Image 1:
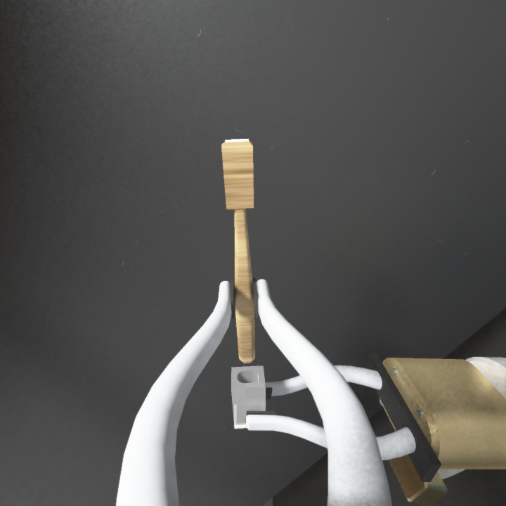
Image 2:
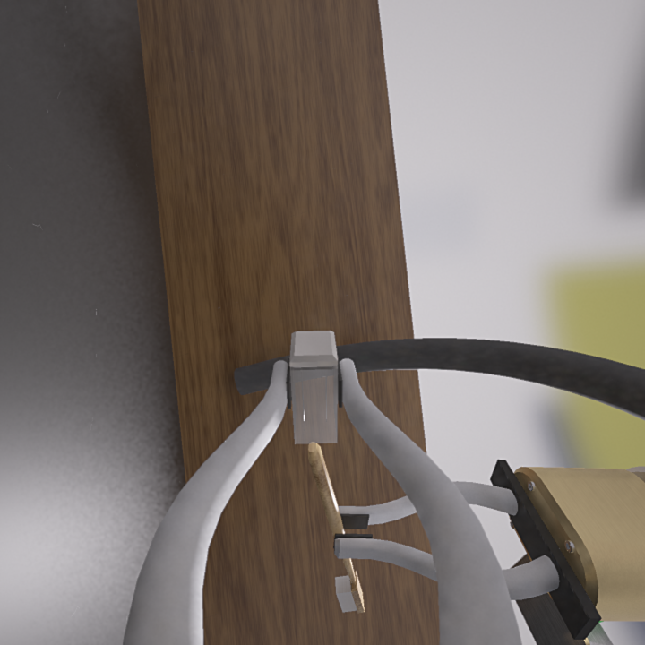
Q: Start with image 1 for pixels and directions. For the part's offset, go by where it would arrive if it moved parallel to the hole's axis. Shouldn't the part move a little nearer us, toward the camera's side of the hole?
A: Yes
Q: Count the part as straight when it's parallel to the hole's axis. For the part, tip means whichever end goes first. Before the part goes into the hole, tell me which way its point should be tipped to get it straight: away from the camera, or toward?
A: Toward
